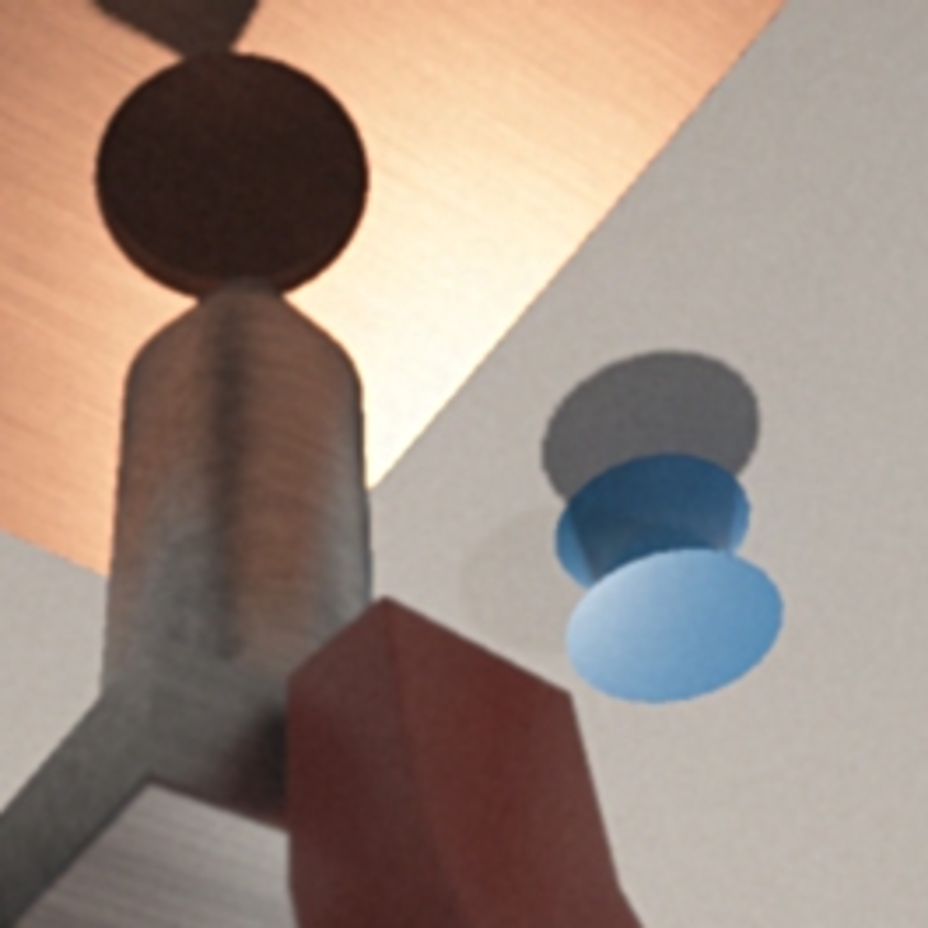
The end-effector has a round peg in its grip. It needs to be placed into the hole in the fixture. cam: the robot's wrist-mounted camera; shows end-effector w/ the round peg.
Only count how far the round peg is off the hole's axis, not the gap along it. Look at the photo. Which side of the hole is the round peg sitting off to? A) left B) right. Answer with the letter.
B
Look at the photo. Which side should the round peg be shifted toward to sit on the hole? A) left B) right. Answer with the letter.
A
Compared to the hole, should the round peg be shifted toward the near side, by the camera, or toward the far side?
Toward the near side, 1 mm.
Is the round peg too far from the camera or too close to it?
Too far from the camera, by 1 mm.
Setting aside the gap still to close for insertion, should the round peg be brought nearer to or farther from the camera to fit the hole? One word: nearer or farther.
nearer
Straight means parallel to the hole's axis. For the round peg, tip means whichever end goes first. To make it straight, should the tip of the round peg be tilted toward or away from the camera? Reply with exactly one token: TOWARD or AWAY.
AWAY
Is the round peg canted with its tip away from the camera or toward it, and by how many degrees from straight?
Tip toward the camera, 4°
